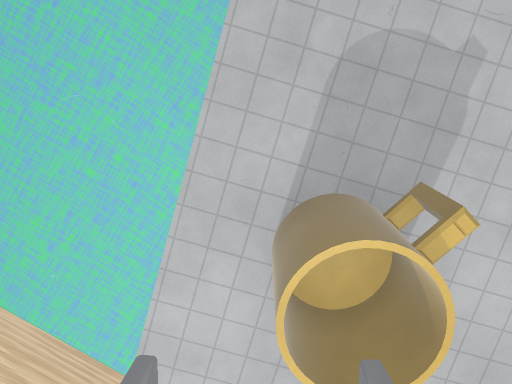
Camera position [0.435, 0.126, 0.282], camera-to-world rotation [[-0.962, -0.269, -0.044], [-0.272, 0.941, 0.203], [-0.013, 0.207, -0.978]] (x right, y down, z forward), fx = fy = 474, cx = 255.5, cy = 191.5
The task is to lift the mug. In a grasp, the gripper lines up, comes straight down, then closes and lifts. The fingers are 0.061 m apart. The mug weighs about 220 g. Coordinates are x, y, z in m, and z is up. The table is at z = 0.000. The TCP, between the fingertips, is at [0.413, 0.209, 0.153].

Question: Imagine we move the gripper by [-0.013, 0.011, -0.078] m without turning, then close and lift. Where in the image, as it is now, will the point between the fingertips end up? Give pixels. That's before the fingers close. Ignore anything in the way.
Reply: [280, 309]

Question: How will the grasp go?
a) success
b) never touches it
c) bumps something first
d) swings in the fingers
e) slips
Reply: a
